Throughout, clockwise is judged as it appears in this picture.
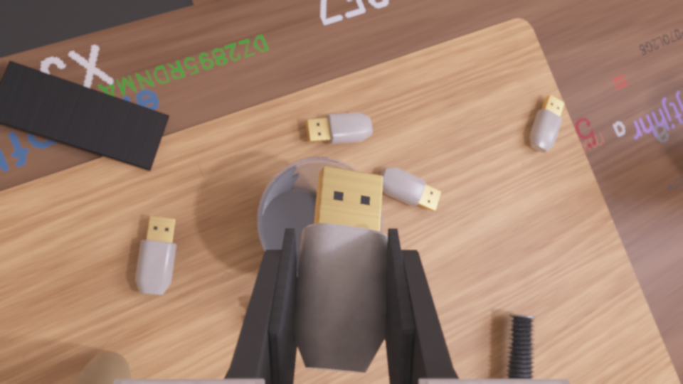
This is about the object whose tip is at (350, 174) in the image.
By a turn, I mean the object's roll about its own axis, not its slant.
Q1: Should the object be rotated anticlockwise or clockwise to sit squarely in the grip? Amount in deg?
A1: anticlockwise, 15 degrees
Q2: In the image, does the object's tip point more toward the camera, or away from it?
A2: away
